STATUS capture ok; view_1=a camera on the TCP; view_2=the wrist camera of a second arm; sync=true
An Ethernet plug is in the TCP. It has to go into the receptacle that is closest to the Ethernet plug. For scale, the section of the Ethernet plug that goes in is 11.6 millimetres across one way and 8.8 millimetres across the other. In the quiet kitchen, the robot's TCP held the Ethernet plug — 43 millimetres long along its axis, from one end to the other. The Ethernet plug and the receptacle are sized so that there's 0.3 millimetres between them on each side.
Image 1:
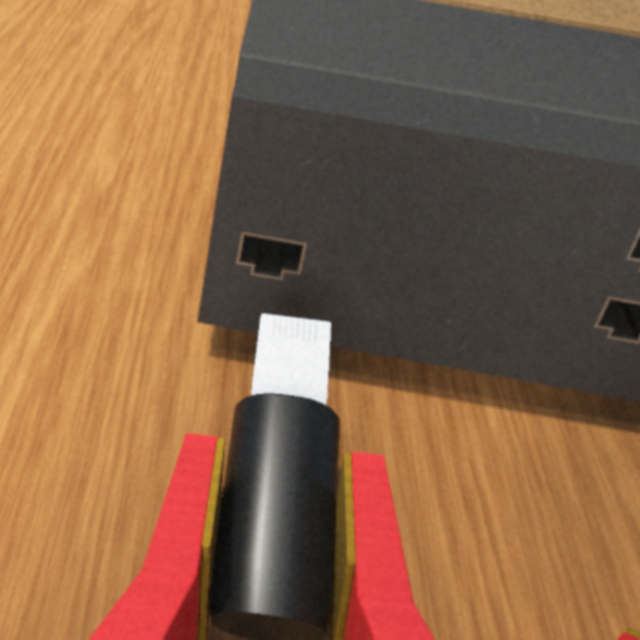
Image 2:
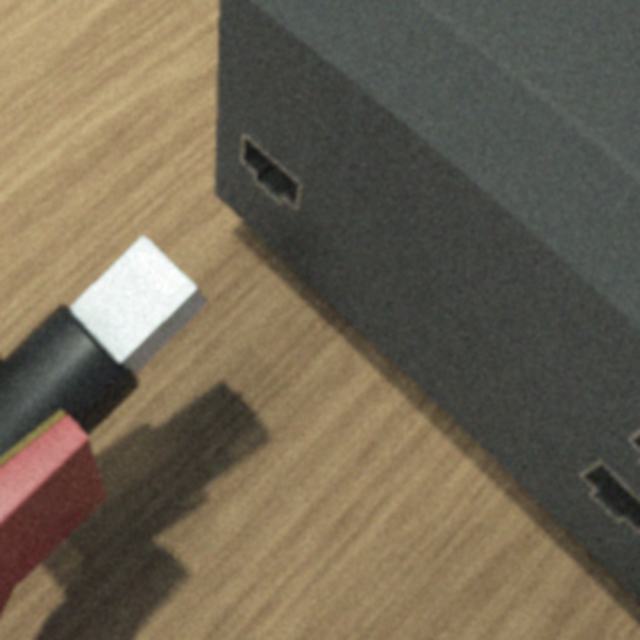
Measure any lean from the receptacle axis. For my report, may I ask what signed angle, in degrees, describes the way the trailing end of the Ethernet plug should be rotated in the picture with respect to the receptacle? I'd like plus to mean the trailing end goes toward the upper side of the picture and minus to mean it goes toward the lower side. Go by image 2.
+6°
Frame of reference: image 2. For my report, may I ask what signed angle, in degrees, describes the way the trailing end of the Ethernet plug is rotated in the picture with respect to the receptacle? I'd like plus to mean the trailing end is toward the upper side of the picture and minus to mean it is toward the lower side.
-6°
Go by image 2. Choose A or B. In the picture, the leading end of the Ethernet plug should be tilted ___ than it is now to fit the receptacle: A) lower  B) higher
A
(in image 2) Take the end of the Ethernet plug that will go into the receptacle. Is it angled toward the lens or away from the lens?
Toward the lens
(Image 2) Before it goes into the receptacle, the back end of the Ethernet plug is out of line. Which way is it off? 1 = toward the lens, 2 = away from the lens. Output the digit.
2
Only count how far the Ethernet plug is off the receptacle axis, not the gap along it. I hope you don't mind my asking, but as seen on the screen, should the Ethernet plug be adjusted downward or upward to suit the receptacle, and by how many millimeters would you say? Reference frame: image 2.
Upward, 2.6 mm
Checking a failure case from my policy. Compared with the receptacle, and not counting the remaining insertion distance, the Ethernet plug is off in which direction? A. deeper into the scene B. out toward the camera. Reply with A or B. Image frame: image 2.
B
